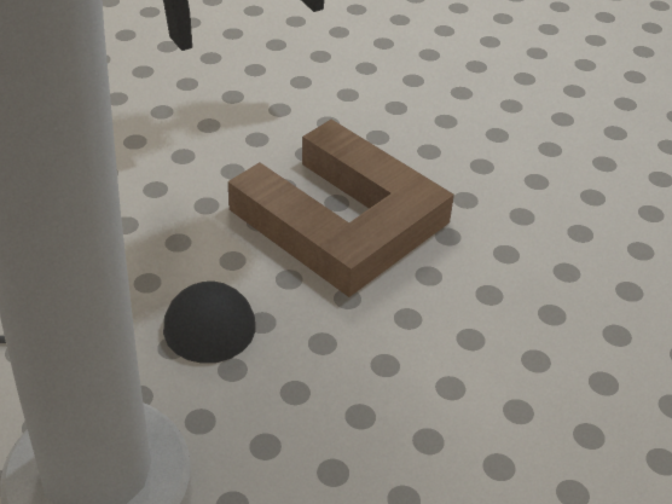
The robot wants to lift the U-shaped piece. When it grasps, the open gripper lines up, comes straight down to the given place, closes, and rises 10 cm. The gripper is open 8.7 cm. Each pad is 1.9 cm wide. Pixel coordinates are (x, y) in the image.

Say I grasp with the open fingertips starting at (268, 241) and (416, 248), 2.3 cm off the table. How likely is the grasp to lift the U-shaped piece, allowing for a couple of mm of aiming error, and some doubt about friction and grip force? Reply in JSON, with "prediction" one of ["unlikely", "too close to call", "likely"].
{"prediction": "unlikely"}
